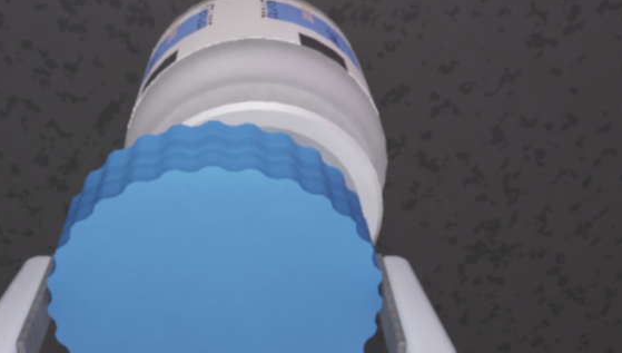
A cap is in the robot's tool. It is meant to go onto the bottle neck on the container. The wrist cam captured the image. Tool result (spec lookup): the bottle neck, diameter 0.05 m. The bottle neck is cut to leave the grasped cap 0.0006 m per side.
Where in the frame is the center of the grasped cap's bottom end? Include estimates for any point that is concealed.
x=217, y=252

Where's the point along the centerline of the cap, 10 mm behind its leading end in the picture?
x=216, y=290

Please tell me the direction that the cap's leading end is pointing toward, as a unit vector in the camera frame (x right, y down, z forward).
[-0.03, -0.46, 0.89]

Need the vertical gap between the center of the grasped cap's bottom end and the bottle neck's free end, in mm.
11.2

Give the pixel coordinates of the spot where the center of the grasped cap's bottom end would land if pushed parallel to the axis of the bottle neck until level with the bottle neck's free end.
x=218, y=217

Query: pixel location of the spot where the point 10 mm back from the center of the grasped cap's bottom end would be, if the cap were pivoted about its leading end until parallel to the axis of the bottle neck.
x=215, y=288

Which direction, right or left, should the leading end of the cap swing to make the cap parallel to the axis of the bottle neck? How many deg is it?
1° right

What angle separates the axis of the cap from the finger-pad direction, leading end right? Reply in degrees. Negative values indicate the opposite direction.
-2

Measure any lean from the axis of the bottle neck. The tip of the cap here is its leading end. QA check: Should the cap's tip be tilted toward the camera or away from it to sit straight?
The tip should be tilted 3° away from the camera.

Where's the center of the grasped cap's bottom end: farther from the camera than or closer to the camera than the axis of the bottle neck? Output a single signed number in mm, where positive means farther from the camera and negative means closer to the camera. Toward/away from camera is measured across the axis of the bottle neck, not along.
-0.1
